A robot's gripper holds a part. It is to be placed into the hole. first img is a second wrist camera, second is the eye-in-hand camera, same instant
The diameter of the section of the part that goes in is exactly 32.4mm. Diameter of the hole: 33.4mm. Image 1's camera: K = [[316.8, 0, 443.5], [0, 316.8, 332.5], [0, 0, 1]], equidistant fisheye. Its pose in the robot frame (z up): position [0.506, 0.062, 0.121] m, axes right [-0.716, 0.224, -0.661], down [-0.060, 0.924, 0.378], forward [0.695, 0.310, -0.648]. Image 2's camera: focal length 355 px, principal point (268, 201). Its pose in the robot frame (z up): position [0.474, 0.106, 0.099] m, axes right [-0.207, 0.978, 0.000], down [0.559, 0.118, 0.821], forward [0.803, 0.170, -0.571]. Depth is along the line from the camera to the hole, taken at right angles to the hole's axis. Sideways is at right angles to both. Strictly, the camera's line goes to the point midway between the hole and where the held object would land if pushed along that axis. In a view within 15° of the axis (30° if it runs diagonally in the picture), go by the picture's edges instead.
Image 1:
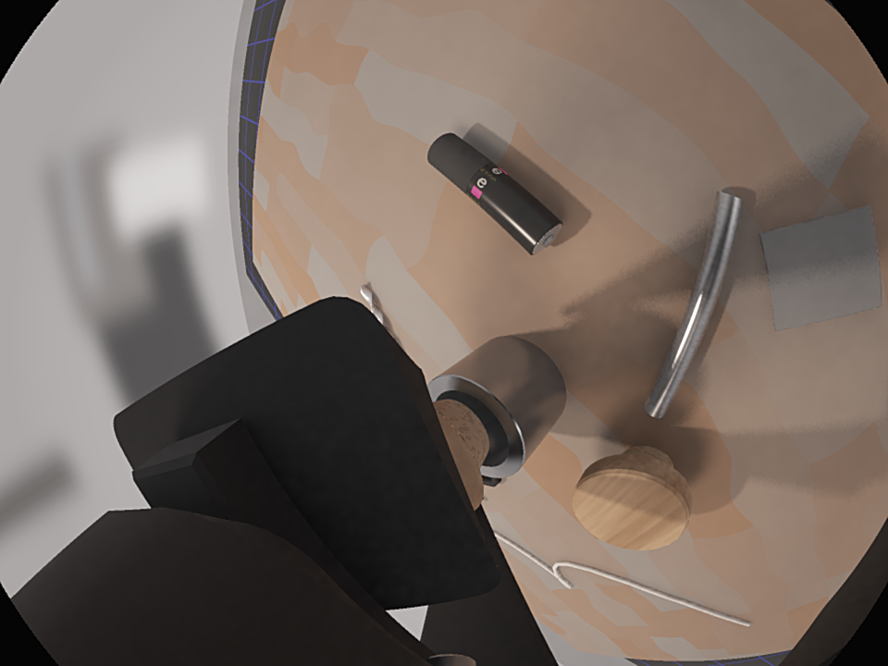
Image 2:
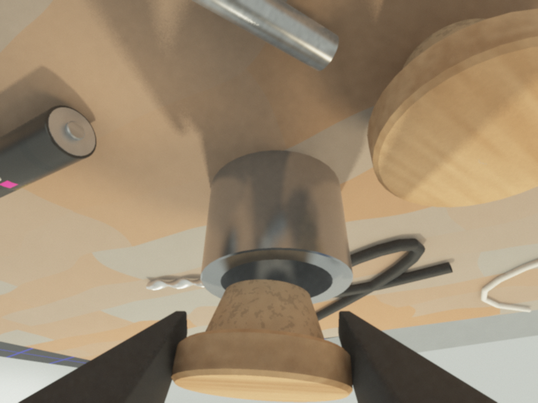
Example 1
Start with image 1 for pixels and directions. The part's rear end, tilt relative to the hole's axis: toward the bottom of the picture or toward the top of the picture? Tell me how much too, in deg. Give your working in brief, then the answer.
Leading end at (460, 431)
10 mm back along its center line: (439, 446)
If it were straight, that would be at (440, 447)
The difference has a component of 1.5 px toward the top of the picture
At about 3.05 px/mm, that's 1.5 / 3.05 = 0.5 mm
Its rear end leans asin(0.5 / 10) = 3° that way, so its leading end points toward the bottom of the picture
So: Up, 3°
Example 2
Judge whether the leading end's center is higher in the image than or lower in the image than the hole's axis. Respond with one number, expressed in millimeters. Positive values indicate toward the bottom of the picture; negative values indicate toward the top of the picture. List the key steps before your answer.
Leading end at (460, 431), hole at (469, 430)
Gap along the axis ≈ 4.0 mm
Pushed straight in, it lands at (467, 424)
Its miss has a component of 5.9 px toward the top of the picture
Scale that way ≈ 2.81 px/mm
Offset = 5.9 / 2.81 = 2.1 mm
So: -2.1
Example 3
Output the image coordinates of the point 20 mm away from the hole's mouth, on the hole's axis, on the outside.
(430, 465)
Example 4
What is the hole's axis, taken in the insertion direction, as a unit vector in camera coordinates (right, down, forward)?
[0.66, -0.38, 0.65]
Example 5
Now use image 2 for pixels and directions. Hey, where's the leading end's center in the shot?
(267, 296)
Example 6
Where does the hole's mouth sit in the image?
(276, 283)
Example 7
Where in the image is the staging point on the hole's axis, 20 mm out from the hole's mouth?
(277, 355)
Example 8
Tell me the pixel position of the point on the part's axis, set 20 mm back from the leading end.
(262, 371)
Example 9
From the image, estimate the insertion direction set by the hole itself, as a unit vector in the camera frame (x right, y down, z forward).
[0.00, -0.82, 0.57]
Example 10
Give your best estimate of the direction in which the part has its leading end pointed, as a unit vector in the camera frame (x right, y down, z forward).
[0.06, -0.82, 0.57]
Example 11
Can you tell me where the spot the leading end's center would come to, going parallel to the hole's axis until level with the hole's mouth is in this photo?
(267, 283)
